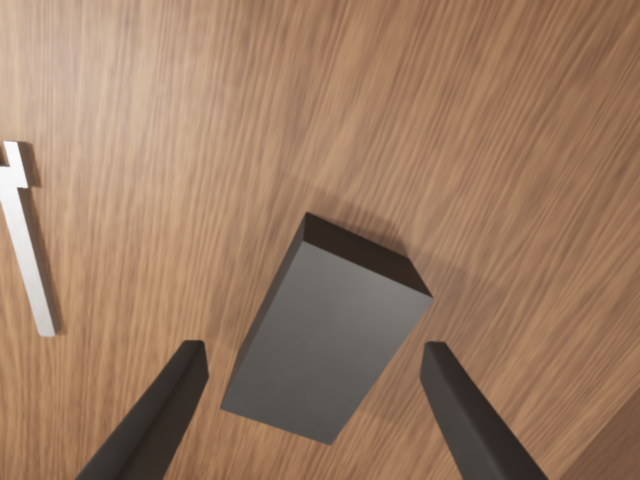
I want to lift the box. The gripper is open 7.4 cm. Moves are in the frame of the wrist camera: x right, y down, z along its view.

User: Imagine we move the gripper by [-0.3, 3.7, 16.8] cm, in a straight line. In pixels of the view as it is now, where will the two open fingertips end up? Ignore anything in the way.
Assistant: [271, 331] and [358, 332]

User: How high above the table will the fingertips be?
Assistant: 5.7 cm

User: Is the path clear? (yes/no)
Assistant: no

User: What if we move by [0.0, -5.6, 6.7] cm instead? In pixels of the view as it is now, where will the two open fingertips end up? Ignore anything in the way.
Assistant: [248, 212] and [384, 214]

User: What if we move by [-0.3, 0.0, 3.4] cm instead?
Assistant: [226, 332] and [391, 333]

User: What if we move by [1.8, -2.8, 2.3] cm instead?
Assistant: [269, 272] and [447, 274]

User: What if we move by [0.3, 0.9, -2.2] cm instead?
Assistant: [189, 423] and [456, 423]

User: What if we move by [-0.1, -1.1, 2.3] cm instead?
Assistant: [223, 314] and [402, 315]

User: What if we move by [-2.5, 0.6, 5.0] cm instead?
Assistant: [191, 334] and [340, 335]

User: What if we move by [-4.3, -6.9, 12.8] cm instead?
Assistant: [207, 201] and [309, 203]
